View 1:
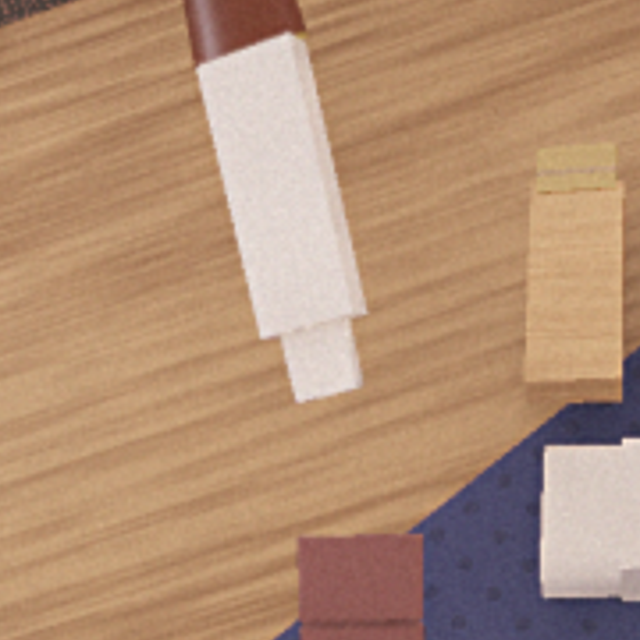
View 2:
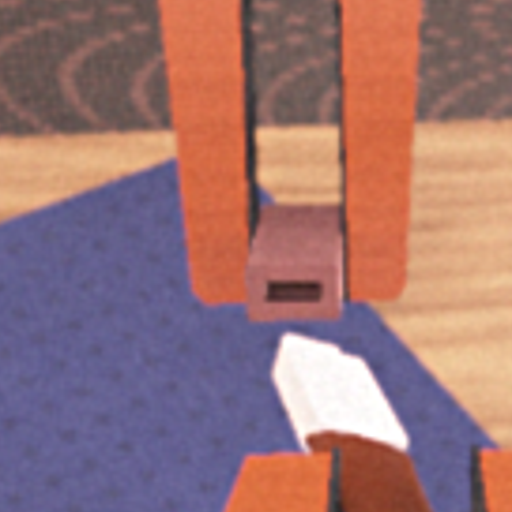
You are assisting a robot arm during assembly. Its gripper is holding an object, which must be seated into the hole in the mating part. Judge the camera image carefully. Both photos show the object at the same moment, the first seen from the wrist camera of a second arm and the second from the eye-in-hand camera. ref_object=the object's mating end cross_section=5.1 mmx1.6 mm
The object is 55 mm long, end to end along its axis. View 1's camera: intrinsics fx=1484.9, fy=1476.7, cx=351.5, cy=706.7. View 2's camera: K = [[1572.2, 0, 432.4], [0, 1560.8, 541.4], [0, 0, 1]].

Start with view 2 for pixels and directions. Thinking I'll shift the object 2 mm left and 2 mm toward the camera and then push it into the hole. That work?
No. Tilt the object's back end 12° left and 3° away from the camera, pivoting on its tip. Roll it 20° counterclockwise, as seen from its back end. Then make that move, and guide it straight in.
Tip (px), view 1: (330, 394)
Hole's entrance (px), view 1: (359, 535)
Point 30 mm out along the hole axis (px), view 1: (350, 121)
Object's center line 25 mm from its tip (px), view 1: (251, 58)
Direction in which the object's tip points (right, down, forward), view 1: [0.23, 0.96, 0.14]
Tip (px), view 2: (308, 348)
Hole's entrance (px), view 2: (292, 293)
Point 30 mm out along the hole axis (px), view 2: (272, 406)
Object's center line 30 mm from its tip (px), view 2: (369, 473)
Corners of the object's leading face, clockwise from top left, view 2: (284, 334), (336, 347), (331, 362), (280, 349)
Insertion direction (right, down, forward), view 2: [-0.02, -0.46, 0.89]
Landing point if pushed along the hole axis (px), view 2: (313, 312)
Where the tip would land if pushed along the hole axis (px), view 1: (333, 535)
